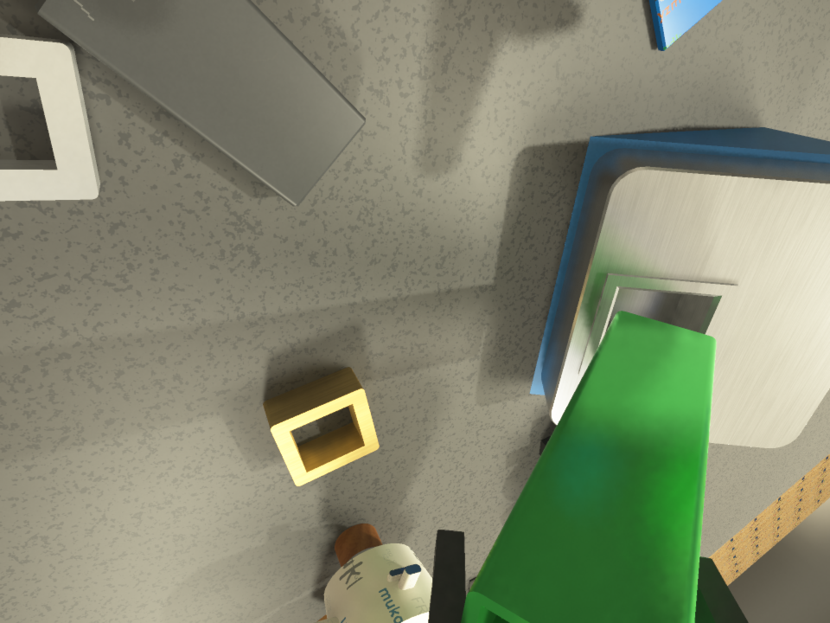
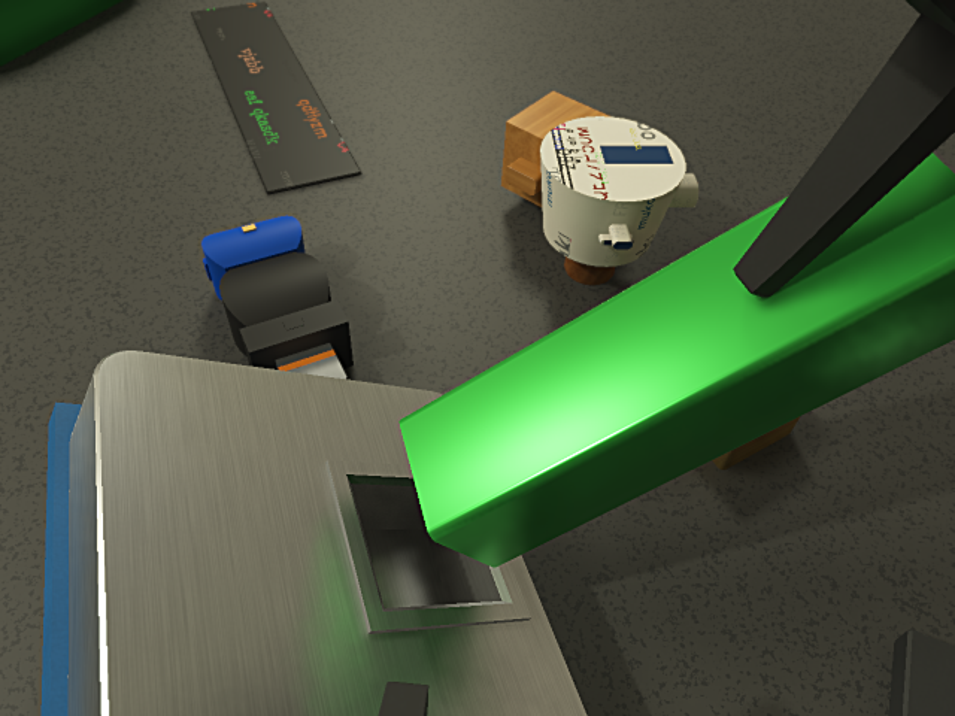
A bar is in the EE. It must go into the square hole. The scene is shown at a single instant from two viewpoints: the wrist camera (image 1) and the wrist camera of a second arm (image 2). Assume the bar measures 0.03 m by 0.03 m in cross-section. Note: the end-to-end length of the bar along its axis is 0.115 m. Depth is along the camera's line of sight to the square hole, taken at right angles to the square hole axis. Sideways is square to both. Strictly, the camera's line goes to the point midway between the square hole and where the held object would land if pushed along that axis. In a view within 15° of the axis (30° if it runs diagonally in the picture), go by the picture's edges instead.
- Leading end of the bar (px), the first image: (651, 362)
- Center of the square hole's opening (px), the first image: (653, 333)
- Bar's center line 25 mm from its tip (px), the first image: (639, 400)
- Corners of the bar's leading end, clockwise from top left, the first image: (616, 309), (718, 338), (685, 416), (594, 383)
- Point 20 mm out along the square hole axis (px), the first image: (675, 370)
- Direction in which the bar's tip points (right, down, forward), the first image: [0.51, -0.36, 0.78]
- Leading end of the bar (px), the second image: (448, 494)
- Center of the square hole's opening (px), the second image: (429, 538)
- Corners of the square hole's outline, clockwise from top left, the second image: (353, 479), (462, 485), (505, 597), (387, 604)
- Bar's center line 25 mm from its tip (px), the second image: (544, 443)
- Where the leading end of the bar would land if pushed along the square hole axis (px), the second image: (429, 517)
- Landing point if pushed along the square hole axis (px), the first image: (642, 346)
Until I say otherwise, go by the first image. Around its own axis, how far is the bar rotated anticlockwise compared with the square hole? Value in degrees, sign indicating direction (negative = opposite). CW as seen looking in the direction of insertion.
0
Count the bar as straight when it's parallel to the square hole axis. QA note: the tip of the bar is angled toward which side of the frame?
Right
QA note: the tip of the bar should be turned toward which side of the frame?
Left
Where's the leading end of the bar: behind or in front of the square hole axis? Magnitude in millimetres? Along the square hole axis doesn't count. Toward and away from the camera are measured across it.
3.1 mm behind
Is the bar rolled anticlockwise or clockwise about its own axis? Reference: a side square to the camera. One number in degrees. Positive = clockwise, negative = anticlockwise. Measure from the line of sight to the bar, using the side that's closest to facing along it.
2
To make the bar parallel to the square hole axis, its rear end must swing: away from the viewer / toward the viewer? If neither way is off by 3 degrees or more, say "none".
Away
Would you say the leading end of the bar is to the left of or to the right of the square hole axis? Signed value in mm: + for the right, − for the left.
-5.1
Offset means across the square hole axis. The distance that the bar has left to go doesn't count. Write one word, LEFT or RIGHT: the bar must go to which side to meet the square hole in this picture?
RIGHT
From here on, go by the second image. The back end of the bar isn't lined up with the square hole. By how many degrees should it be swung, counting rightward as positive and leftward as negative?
-20°
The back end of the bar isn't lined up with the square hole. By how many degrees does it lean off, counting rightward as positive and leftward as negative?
+20°
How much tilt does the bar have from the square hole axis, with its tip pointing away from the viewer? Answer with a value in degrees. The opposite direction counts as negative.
-19
